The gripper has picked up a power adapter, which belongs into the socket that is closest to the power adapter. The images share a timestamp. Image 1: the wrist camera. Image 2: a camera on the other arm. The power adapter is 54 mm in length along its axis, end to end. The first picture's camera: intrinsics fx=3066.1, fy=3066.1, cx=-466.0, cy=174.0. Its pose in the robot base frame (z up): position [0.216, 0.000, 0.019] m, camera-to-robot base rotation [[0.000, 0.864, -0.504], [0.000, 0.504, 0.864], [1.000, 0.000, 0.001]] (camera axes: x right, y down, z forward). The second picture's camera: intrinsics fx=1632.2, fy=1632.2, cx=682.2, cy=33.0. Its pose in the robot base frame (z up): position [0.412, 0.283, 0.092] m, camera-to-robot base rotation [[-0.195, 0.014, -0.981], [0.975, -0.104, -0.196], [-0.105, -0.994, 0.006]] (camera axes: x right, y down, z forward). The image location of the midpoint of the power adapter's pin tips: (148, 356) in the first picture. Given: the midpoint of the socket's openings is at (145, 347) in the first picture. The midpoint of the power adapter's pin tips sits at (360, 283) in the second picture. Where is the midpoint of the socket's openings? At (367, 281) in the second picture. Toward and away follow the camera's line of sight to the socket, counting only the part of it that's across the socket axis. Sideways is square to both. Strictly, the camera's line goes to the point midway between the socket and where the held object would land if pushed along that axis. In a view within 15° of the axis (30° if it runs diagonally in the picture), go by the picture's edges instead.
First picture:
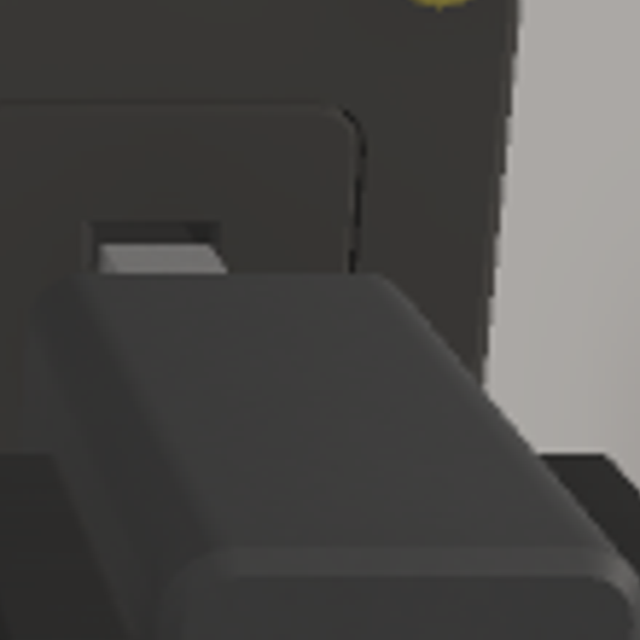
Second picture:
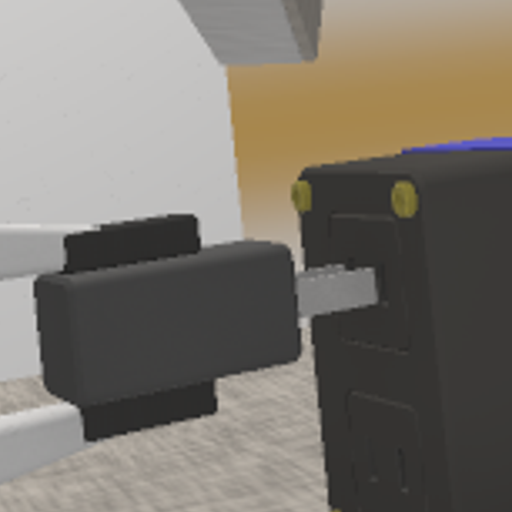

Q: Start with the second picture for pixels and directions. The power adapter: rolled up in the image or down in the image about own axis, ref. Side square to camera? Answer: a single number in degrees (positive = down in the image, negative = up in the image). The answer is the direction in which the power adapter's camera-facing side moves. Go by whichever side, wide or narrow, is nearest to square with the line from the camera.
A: +8
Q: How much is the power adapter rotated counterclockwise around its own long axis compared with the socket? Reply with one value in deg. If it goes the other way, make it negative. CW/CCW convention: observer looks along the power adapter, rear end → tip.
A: 0
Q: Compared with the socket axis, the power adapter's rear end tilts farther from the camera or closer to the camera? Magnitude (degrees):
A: 0°
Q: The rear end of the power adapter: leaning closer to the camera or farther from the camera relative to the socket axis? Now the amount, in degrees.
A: 0°
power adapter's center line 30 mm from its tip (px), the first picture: (263, 564)
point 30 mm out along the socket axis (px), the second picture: (206, 310)
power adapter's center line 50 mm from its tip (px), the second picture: (79, 334)
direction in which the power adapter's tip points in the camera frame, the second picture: [0.81, -0.08, 0.59]
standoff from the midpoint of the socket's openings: 1 mm
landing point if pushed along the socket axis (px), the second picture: (367, 281)
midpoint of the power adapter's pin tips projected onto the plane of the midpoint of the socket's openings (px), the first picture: (143, 348)
